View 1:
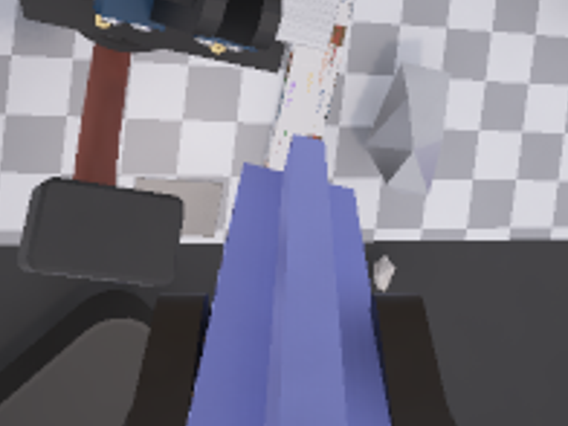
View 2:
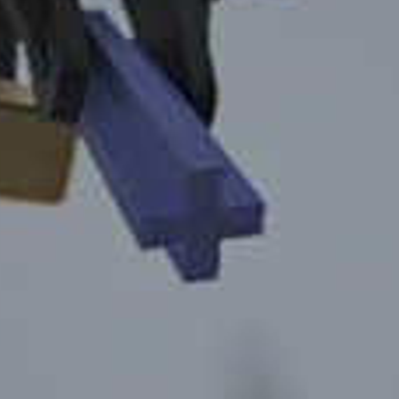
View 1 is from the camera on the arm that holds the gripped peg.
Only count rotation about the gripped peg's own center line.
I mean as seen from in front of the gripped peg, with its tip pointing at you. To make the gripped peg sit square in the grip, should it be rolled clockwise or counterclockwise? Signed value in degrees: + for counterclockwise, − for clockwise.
-14
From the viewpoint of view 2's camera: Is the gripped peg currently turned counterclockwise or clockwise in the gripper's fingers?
counterclockwise
